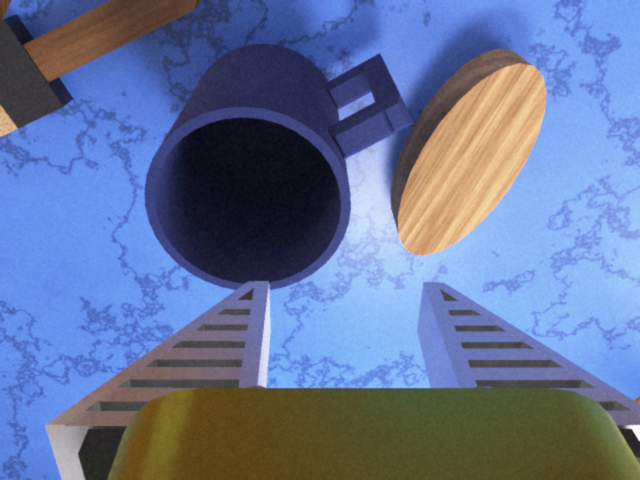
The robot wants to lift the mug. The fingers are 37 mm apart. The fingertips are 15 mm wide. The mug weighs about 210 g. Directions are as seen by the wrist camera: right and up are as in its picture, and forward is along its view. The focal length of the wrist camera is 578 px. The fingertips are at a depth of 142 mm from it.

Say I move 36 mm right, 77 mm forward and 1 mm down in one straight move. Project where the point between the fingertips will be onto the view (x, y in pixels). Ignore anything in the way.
(432, 286)

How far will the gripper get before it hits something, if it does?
All the way
